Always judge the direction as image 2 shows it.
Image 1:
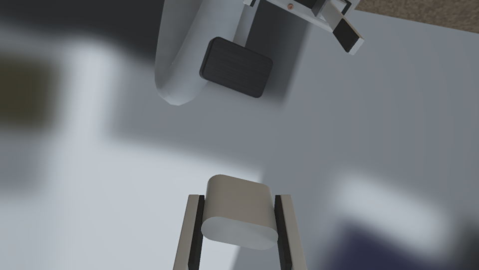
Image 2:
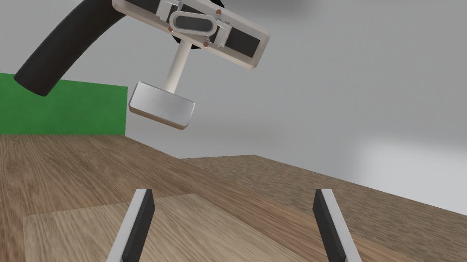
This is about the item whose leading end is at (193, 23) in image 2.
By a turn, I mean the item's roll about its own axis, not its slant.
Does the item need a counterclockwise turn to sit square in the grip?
No
